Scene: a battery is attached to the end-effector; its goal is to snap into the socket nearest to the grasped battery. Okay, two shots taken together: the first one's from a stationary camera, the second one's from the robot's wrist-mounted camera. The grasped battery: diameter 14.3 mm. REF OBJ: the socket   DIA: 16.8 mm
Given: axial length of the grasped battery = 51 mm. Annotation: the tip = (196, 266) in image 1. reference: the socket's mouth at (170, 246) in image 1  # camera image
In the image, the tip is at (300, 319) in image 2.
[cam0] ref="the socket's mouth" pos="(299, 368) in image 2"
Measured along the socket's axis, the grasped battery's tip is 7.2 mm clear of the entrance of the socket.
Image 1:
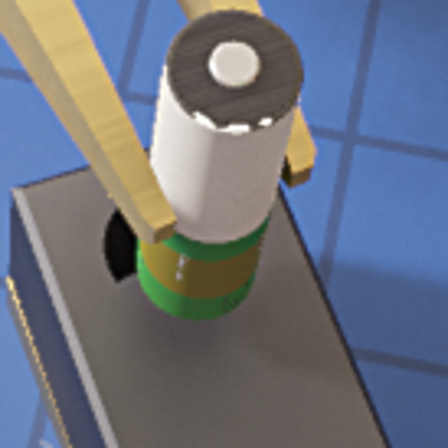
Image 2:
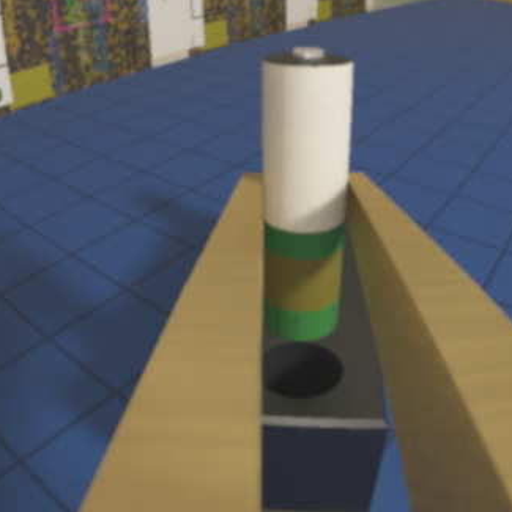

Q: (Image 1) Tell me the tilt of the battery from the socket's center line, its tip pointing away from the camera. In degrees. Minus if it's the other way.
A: 0
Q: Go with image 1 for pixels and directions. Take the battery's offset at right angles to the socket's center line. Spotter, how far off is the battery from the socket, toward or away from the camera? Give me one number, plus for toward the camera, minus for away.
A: +5 mm
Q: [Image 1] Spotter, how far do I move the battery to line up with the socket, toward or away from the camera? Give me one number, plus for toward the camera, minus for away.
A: -5 mm
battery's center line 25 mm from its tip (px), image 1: (213, 175)
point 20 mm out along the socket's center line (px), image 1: (182, 175)
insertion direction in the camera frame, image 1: [-0.02, 0.46, 0.89]
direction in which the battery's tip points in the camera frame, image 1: [-0.02, 0.46, 0.89]
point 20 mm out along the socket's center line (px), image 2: (303, 281)
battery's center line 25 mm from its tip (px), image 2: (304, 202)
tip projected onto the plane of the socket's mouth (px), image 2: (298, 348)
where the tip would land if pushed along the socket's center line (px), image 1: (191, 290)
